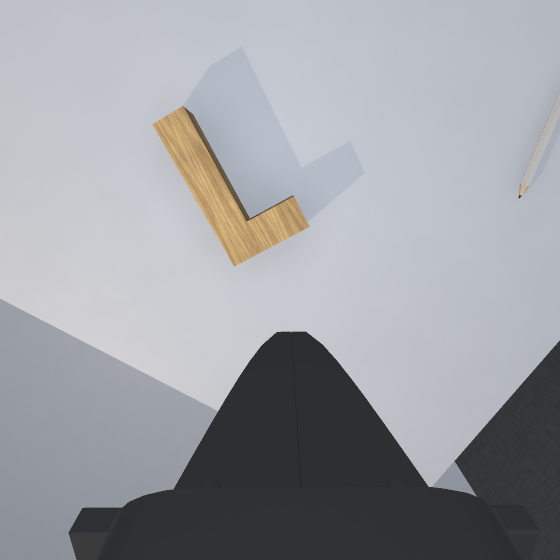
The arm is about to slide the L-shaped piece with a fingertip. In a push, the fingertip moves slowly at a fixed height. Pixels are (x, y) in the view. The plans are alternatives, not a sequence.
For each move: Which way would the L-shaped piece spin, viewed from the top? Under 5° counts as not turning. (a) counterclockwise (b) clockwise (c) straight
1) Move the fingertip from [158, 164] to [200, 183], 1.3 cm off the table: b
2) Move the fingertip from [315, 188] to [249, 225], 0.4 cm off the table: b
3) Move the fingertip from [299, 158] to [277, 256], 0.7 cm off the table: b
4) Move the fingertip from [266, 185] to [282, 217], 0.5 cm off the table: b
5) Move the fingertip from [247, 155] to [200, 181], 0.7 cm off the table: a
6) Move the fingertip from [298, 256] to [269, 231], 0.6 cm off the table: c
